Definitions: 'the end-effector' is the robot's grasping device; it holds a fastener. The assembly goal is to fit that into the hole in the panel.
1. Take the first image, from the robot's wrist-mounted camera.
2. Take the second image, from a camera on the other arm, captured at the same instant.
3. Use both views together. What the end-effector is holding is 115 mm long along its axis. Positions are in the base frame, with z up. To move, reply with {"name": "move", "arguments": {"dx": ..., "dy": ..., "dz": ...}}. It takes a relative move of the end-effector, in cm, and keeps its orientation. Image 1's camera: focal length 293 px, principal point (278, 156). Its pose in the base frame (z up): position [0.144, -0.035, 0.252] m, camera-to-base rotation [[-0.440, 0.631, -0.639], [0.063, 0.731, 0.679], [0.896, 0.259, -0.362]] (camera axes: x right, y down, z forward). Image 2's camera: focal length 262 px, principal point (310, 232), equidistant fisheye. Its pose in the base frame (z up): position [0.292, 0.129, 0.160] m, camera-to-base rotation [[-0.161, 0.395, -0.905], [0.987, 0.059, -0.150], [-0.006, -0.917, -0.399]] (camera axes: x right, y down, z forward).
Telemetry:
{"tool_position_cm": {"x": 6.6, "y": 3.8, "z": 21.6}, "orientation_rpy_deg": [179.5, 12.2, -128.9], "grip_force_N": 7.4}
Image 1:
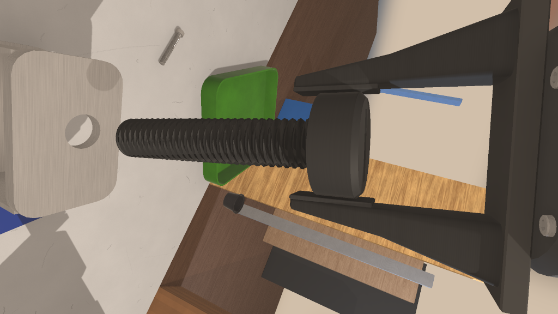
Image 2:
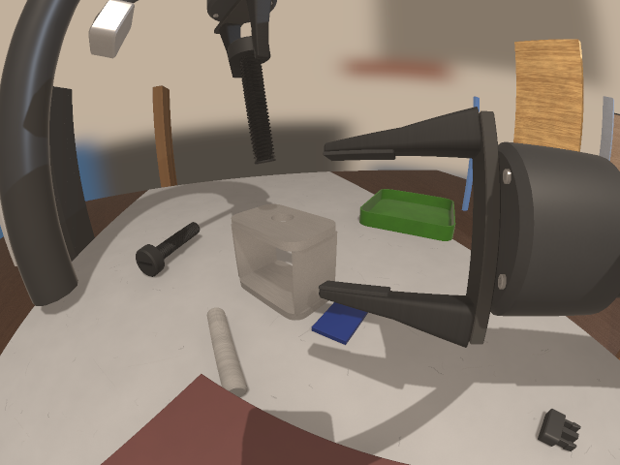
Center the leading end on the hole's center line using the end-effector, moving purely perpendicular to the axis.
{"name": "move", "arguments": {"dx": -0.3, "dy": 1.3, "dz": 0.0}}
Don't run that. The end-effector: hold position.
{"name": "move", "arguments": {"dx": 0.0, "dy": 0.0, "dz": 0.0}}
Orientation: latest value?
[179.5, 12.2, -128.9]
